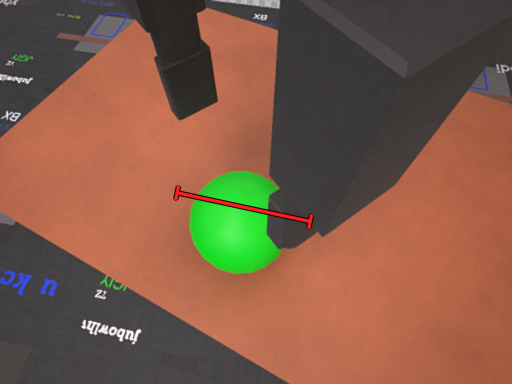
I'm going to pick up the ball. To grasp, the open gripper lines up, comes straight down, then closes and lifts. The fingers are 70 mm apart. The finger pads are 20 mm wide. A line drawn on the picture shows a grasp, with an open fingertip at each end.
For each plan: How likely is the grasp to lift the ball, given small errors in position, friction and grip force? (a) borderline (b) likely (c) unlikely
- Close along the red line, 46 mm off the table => c
